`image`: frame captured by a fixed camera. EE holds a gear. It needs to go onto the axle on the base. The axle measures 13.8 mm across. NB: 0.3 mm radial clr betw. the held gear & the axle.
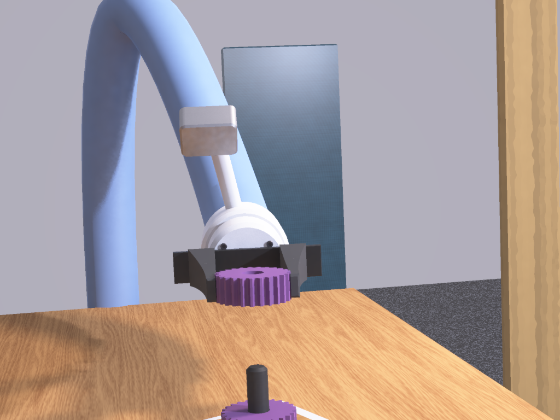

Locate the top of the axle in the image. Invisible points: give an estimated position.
[256, 366]
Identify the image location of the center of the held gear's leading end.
[253, 299]
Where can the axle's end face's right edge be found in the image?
[264, 365]
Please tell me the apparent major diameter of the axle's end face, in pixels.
15
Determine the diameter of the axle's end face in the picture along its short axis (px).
4
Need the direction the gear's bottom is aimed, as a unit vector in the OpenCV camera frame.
[0.03, 1.00, 0.09]
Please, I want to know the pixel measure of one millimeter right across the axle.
1.6
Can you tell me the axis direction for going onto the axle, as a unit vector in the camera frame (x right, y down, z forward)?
[0.04, 0.99, 0.10]
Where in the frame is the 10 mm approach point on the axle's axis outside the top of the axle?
[255, 351]
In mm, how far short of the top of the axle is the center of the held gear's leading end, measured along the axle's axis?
42.3 mm
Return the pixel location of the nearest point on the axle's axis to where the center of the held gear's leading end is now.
[253, 301]
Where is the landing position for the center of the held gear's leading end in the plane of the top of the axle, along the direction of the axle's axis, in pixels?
[256, 364]
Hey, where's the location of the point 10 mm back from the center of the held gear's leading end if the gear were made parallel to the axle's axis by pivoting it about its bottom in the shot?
[252, 284]
